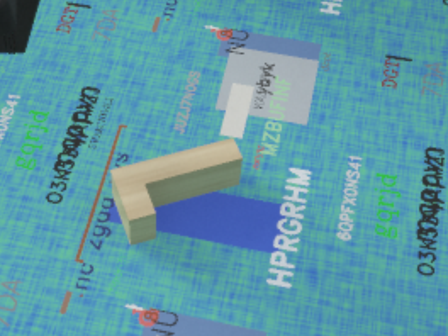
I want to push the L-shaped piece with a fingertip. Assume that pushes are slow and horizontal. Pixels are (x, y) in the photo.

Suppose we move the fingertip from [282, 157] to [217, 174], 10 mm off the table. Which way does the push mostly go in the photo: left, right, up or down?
left

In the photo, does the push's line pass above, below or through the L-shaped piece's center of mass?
Through it

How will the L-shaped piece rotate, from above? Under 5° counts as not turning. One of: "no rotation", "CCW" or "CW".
no rotation
